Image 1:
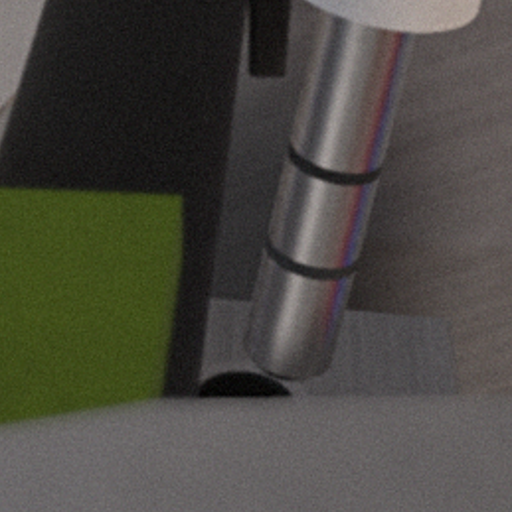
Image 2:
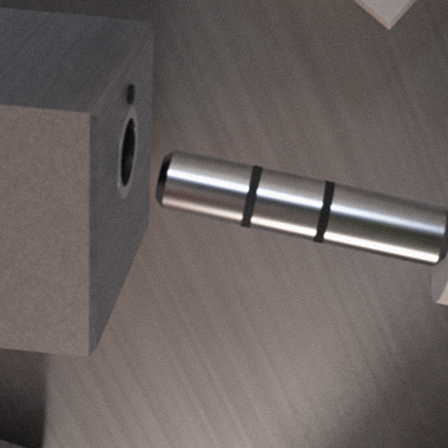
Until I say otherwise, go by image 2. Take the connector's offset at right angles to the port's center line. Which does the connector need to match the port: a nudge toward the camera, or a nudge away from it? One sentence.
It needs a nudge toward the camera.

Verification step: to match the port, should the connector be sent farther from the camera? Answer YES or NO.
NO

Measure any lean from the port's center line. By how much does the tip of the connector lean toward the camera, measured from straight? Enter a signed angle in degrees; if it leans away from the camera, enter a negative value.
3.5°

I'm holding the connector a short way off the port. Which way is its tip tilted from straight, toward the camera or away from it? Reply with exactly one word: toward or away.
toward

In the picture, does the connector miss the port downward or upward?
It misses downward in the picture.

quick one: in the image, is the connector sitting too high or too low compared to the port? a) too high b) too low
b

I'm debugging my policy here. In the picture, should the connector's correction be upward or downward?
Upward

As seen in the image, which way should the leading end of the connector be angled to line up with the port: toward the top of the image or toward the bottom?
bottom

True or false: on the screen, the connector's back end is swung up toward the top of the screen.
False
